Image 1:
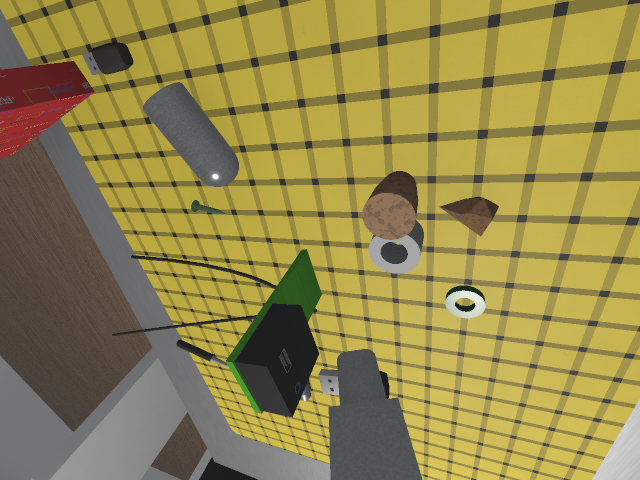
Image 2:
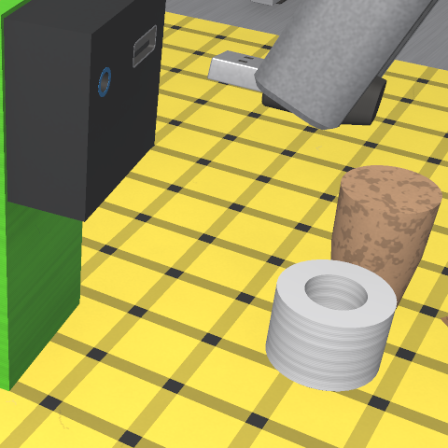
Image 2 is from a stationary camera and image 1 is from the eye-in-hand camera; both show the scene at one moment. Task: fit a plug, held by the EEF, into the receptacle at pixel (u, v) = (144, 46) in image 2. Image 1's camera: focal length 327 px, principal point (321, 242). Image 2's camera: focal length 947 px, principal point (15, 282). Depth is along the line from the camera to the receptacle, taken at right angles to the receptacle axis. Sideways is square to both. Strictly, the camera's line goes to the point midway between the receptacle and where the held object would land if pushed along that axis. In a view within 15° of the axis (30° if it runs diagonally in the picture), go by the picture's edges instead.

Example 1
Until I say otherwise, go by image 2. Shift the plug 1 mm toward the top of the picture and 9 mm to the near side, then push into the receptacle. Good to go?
Not yet. That move goes the wrong way. Tilt the plug's back end 3 degrees toward the top of the picture and 2 degrees to the near side, pivoting on its tip. Roll it 13 degrees counterclockwise, as seen from its back end. Move the plug 1 mm toward the top of the picture and 9 mm to the far side. Then guide it straight in.
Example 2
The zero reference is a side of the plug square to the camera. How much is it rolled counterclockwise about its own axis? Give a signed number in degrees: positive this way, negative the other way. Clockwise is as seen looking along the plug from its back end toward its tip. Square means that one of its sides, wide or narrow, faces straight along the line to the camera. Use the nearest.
+11
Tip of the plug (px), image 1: (321, 381)
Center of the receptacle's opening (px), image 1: (285, 360)
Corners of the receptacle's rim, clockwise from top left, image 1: (283, 348), (291, 364), (287, 372), (279, 356)
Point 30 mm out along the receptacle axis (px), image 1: (338, 367)
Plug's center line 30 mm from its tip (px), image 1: (380, 386)
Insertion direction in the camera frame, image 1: [-0.91, 0.04, 0.42]
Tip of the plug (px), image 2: (216, 64)
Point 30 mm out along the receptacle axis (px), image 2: (275, 69)
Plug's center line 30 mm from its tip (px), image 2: (361, 98)
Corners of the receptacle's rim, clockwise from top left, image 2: (134, 44), (156, 25), (154, 47), (133, 67)
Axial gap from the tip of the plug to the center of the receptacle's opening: 20 mm
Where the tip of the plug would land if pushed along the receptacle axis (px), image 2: (130, 48)
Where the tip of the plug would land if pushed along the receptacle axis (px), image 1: (288, 376)
